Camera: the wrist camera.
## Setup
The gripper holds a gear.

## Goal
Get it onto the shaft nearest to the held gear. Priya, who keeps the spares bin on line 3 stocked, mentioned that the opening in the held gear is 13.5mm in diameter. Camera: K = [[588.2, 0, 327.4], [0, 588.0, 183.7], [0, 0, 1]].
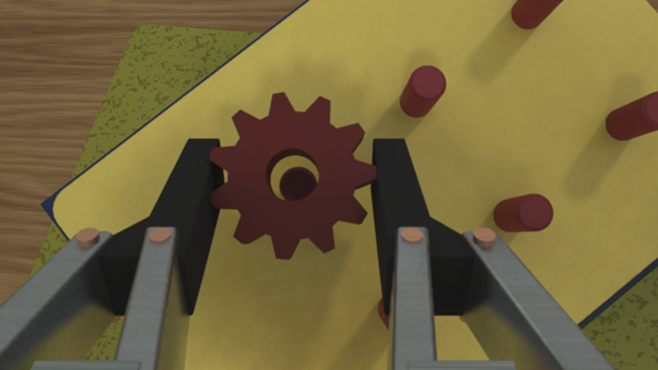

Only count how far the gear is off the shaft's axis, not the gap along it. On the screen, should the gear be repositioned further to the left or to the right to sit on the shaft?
It should be repositioned further to the right.
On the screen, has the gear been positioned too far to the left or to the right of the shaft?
It has been positioned too far to the left.
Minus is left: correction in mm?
0.6 mm
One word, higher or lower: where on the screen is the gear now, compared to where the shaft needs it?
higher
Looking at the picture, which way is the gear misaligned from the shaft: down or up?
Up
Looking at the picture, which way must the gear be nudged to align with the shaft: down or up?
Down
